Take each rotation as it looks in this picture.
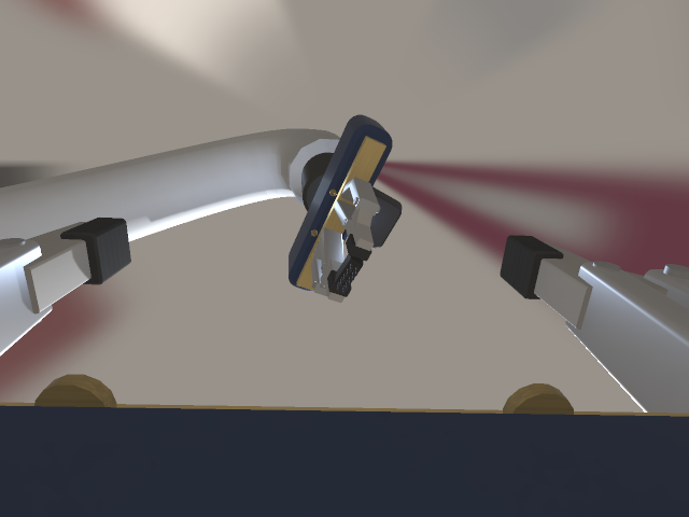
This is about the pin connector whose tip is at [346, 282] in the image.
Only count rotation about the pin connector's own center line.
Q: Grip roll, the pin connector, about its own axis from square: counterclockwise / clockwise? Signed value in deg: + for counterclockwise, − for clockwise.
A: -5
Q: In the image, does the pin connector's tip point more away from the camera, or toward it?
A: Toward
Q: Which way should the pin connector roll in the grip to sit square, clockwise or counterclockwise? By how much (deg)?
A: 5° counterclockwise
